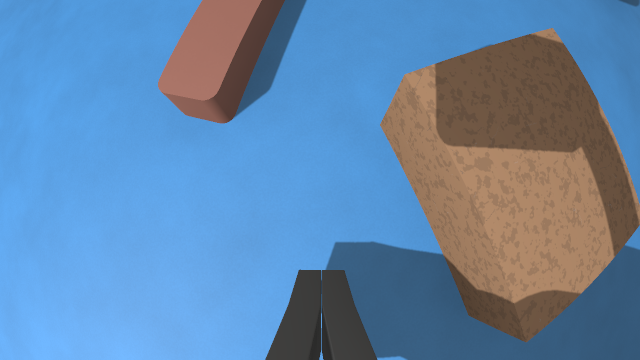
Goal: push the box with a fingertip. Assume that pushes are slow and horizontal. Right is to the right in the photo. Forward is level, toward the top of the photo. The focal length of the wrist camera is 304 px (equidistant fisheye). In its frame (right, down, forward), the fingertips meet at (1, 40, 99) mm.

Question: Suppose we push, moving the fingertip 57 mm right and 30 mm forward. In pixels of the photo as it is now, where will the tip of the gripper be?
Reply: (473, 205)

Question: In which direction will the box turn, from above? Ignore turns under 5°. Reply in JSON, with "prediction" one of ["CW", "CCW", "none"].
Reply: {"prediction": "none"}

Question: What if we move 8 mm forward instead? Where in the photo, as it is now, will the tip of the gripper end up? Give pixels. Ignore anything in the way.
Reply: (321, 271)
